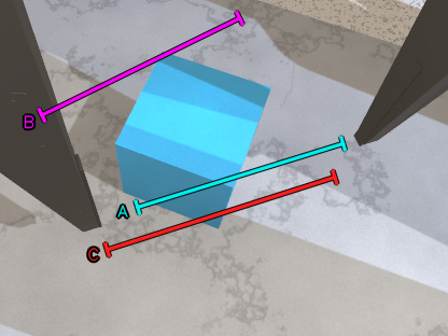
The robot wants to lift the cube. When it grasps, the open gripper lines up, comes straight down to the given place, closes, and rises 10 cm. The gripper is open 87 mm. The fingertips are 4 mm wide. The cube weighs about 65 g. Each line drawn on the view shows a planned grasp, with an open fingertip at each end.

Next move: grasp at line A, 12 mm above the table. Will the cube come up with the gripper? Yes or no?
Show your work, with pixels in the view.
Open fingertips: (137, 207) and (343, 143)
Way in: clear.
The fingers overlap it by 30 mm from their tips.
They meet a corner or a slope.
That's too steep for friction to hold.
Answer: No
